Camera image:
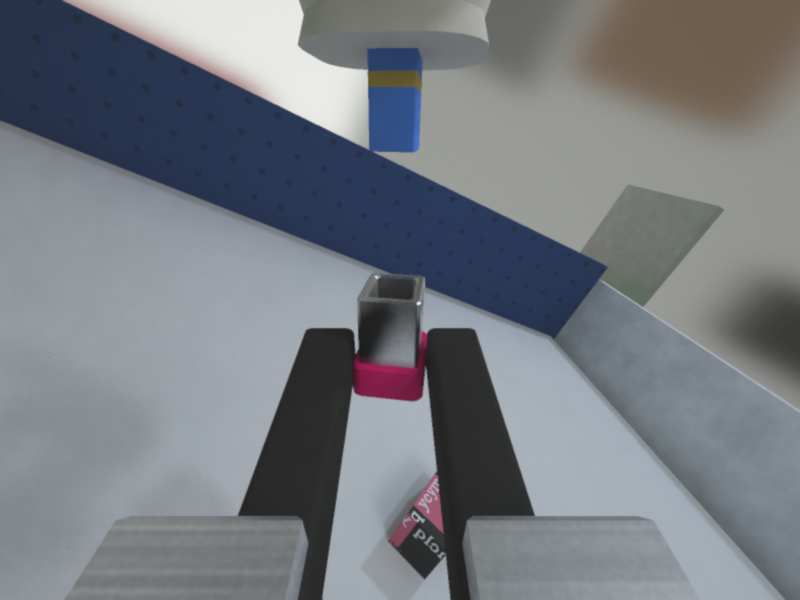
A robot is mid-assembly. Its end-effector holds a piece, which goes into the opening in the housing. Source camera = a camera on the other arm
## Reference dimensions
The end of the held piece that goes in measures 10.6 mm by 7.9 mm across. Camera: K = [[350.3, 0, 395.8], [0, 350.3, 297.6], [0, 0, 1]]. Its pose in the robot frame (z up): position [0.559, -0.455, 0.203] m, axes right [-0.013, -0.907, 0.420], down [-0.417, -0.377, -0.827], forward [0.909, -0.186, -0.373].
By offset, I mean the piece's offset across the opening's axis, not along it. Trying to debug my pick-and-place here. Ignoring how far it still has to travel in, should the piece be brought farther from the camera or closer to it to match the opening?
Farther
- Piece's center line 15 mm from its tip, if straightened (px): (397, 53)
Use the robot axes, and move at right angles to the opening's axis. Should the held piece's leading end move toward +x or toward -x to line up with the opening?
+x
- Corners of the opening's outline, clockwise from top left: (377, 275), (416, 277), (411, 299), (367, 295)
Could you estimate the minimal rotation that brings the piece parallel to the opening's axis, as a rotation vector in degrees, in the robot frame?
[0, 0, 0]
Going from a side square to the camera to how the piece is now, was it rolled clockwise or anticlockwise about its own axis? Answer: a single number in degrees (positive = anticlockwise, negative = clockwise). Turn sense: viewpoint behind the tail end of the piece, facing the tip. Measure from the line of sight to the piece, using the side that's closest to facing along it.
-8
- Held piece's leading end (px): (395, 151)
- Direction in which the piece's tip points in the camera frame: [-0.02, 0.91, 0.42]
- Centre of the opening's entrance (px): (393, 286)
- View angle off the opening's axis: 67 degrees
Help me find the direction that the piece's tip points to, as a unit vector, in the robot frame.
[0.00, -0.41, -0.91]
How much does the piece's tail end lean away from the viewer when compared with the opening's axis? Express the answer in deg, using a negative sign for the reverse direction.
0
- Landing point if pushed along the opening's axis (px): (393, 289)
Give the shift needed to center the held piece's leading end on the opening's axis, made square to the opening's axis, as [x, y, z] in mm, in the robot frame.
[1.8, 0.0, 0.0]
